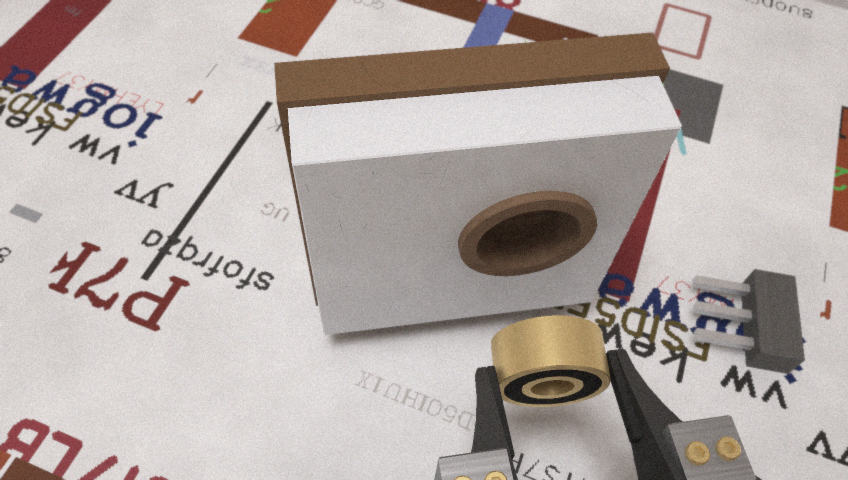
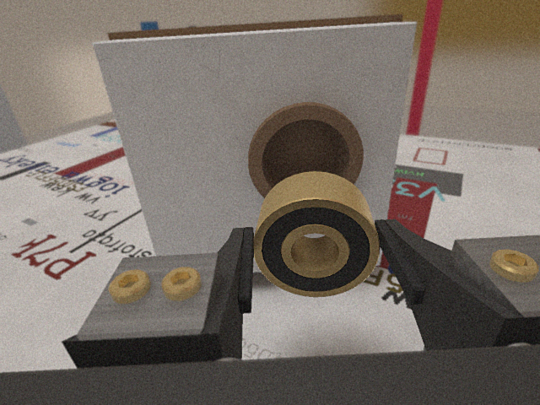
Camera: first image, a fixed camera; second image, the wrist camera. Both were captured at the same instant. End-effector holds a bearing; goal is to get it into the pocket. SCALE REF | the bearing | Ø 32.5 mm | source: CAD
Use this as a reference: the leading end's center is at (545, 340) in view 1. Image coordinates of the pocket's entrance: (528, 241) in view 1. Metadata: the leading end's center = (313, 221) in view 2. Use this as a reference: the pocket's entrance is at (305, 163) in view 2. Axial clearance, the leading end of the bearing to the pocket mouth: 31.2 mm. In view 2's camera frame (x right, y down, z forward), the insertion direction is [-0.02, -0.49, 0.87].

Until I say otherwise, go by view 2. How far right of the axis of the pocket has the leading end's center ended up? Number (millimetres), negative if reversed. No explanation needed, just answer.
-3

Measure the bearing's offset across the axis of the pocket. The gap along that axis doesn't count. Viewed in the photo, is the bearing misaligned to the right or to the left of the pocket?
Left

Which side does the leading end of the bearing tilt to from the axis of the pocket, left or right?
Right

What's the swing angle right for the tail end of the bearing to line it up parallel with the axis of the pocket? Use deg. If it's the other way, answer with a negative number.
7

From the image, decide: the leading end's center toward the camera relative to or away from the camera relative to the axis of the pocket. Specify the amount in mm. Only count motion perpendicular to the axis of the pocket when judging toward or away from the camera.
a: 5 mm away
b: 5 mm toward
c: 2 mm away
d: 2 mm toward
a

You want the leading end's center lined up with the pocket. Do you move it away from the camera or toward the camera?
Toward
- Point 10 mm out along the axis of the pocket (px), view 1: (536, 268)
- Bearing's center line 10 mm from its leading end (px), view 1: (550, 372)
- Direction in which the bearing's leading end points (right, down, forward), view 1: [-0.03, -0.85, 0.53]
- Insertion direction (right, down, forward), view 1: [-0.15, -0.84, 0.52]
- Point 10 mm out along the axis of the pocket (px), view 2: (309, 174)
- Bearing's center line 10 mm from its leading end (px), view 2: (314, 241)
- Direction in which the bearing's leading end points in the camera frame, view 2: [0.10, -0.50, 0.86]
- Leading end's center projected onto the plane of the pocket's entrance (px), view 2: (302, 177)
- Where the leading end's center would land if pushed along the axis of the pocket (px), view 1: (521, 251)

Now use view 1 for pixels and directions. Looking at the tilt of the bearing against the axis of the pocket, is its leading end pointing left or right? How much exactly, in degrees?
Right, 7 deg
